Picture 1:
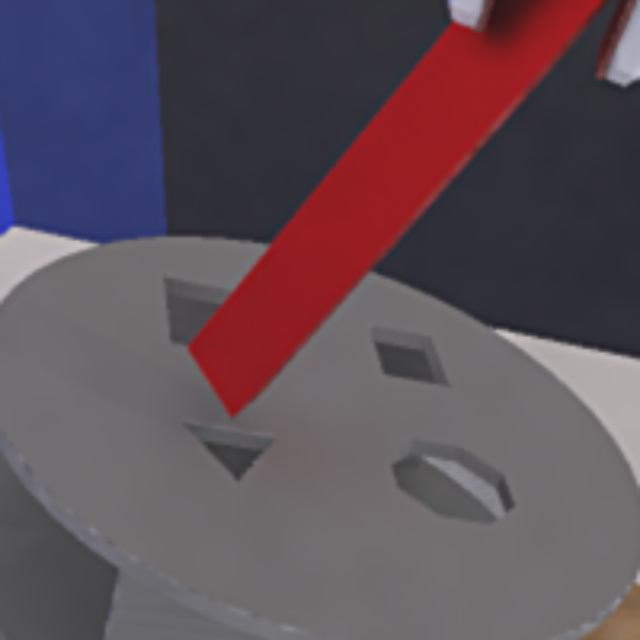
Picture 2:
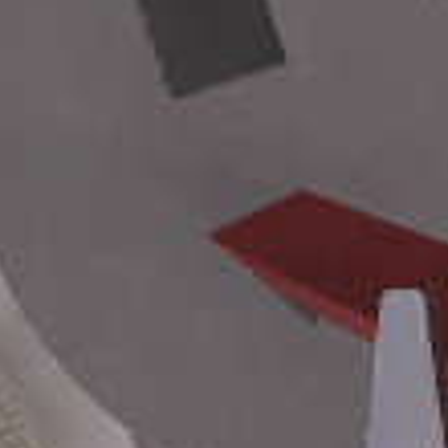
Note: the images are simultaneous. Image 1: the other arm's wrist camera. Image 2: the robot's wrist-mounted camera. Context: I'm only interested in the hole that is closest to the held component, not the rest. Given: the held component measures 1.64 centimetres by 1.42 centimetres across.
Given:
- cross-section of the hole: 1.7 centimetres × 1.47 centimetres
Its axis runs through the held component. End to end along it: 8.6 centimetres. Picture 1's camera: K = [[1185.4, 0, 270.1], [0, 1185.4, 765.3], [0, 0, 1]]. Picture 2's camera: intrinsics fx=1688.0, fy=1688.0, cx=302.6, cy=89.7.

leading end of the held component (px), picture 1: (226, 387)
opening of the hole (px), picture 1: (232, 444)
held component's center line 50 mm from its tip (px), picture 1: (432, 149)
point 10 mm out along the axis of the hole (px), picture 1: (246, 394)
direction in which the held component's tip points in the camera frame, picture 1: [-0.64, 0.55, 0.53]
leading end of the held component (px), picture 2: (264, 240)
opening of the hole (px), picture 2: (294, 266)
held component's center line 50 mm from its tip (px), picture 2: (415, 312)
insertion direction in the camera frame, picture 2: [0.02, -0.25, 0.97]
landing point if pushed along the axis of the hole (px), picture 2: (266, 226)
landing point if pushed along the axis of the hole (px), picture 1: (217, 418)
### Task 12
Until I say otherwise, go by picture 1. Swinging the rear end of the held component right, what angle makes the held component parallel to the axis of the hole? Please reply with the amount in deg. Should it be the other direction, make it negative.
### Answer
-24
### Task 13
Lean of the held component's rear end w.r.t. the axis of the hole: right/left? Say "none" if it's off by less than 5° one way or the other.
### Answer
right
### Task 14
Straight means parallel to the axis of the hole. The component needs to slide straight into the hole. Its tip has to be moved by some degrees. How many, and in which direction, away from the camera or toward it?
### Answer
7 degrees, away from the camera.
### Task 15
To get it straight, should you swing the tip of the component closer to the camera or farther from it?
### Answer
farther
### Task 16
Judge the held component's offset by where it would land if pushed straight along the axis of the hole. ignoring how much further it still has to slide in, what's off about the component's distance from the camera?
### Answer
it's too far
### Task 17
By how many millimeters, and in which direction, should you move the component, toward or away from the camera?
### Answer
6.7 mm toward the camera
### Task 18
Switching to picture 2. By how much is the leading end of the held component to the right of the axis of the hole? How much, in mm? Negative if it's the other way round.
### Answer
-4.9
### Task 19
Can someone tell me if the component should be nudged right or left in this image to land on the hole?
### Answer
It should be nudged right.
